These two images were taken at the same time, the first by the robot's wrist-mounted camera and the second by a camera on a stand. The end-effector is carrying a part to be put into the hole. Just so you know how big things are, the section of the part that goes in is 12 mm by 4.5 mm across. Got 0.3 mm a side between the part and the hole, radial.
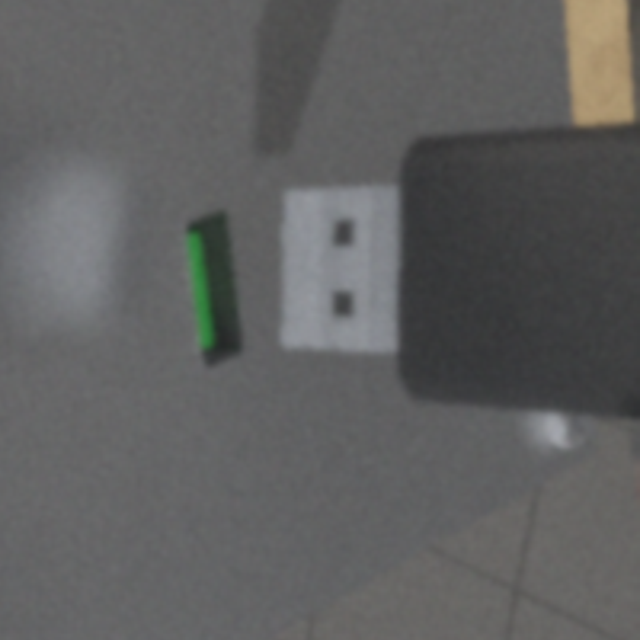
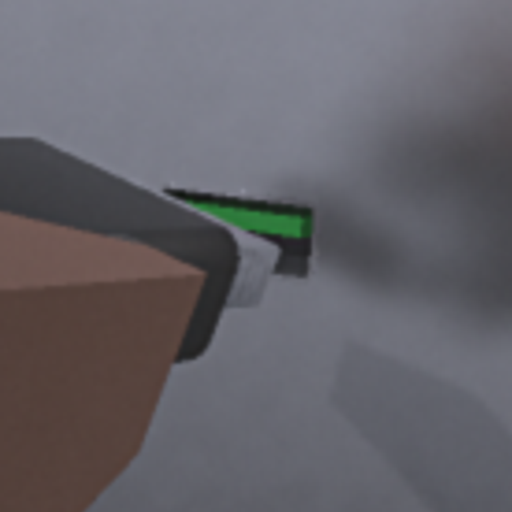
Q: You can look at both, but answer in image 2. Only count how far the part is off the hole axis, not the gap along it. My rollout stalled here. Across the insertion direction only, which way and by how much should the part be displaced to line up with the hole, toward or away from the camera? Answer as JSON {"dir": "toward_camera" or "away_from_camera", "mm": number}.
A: {"dir": "away_from_camera", "mm": 2}

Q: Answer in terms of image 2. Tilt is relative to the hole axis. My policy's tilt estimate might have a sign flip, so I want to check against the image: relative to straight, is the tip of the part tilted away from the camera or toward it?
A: The tip is tilted away from the camera.

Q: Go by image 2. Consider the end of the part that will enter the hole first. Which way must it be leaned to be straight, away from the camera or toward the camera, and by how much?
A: Toward the camera, 5.3°

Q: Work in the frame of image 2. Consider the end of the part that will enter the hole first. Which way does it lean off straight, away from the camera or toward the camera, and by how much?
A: Away from the camera, 5.3°

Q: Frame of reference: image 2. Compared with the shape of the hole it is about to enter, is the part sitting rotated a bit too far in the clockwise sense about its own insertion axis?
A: Yes

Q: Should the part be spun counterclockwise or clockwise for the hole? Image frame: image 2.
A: Counterclockwise
